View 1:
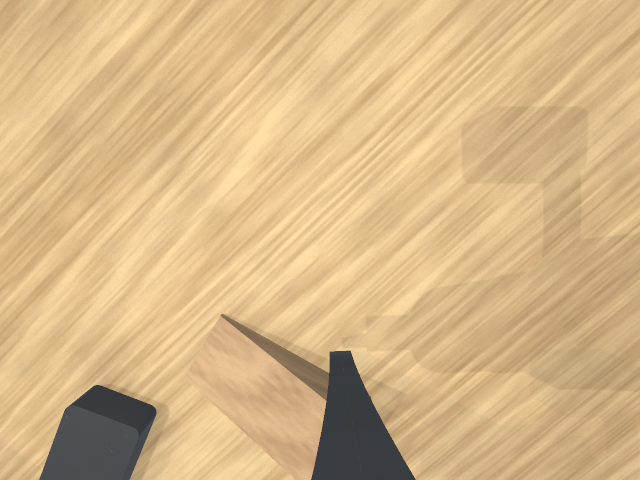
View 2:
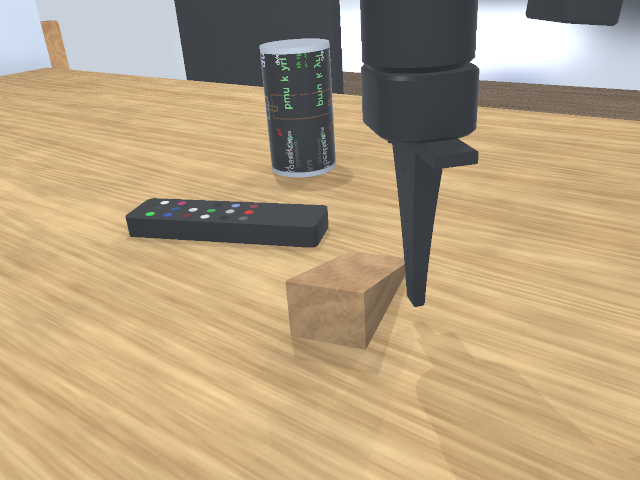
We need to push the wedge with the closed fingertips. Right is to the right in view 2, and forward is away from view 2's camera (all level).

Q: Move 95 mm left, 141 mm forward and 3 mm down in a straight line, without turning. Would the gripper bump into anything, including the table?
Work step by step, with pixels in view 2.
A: Path of the gripper's tip: [415, 302] to [269, 218]
Height above the table: 12 mm to 9 mm
After 16 mm, a finger hits the wedge at [388, 274].
Answer: Yes.
